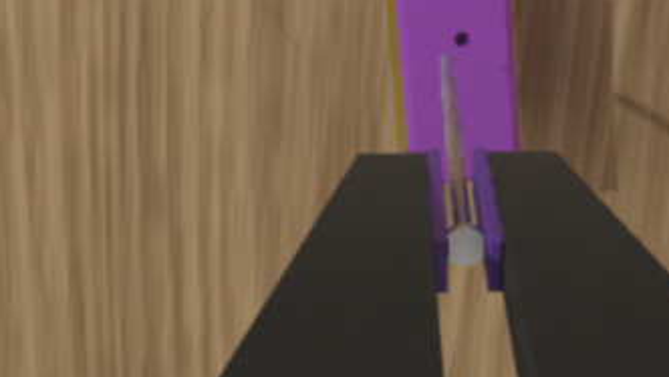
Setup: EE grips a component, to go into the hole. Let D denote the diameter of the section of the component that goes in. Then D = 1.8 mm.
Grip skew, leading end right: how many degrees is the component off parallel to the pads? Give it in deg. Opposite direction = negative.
1

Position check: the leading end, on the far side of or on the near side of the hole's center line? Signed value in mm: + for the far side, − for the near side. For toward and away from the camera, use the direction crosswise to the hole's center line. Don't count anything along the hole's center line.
-0.5

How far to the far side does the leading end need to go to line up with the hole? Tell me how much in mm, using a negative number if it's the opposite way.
0.5

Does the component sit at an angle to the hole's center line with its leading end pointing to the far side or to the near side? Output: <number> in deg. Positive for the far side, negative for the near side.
0
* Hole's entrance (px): (461, 39)
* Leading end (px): (445, 54)
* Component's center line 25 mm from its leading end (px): (452, 122)
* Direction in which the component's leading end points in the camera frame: [0.00, -0.24, 0.97]
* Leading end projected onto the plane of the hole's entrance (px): (443, 39)
